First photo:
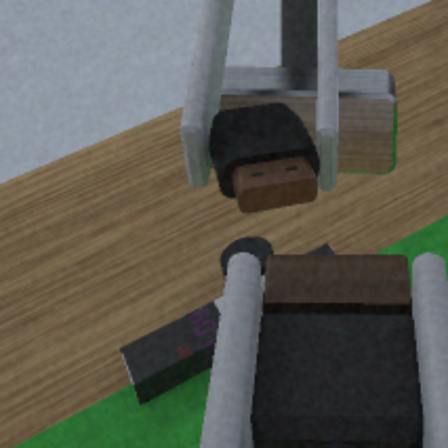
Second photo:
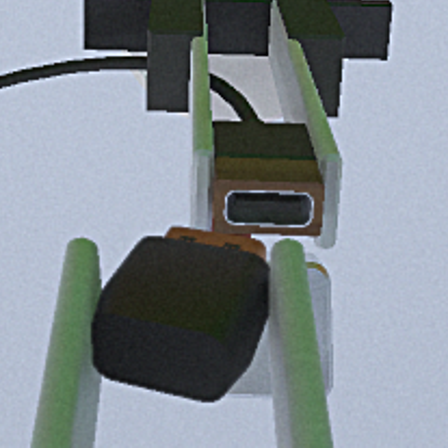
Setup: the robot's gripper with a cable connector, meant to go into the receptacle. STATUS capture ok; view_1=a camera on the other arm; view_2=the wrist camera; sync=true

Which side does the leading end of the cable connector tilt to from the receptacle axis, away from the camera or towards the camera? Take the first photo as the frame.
Towards
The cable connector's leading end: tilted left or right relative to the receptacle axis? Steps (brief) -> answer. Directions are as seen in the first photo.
Leading end at [279, 195]
20 mm back along its center line: [255, 135]
If it were straight, that would be at [285, 122]
The difference has a component of 29.4 px left
At about 4.99 px/mm, that's 29.4 / 4.99 = 5.9 mm
Its rear end leans asin(5.9 / 20) = 17° that way, so its leading end points right
So: Right
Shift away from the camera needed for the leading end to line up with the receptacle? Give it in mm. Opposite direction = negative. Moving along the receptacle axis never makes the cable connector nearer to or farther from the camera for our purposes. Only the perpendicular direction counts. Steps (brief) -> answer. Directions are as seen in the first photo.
The first photo: leading end at [279, 195], receptacle at [337, 281]
The second photo: leading end at [216, 250], receptacle at [268, 208]
Let g be the gap along the axis, d the offset away from the first photo's camera, and s the offset to the right in the first photo
s ≈ -9.8 mm
In the first photo it looks 13.9 mm out along the axis: 0.76 g - 0.64 d - 0.04 s = 13.9
In the second photo it looks 4.5 mm out along the axis: 0.55 g - 0.83 d + 0.11 s = 4.5
Solving: g = 27.4 mm, d = 11.4 mm
So: -11.4
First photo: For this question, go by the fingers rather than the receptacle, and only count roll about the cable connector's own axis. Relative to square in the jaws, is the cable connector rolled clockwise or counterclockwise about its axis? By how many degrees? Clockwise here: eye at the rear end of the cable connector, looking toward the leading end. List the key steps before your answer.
Across its leading end, its midline runs from [239, 202] to [317, 188]
Square in the fingers, that would run from [239, 201] to [317, 189]
So it's rolled about 1° clockwise
So: 1° clockwise
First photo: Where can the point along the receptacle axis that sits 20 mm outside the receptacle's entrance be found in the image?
[337, 179]
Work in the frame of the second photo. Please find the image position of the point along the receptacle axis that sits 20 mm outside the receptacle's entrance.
[281, 284]
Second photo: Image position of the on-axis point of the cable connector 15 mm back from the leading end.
[183, 309]
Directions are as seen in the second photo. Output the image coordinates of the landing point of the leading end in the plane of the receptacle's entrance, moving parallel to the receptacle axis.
[210, 151]
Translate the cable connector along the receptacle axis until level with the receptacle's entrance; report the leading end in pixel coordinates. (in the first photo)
[266, 332]
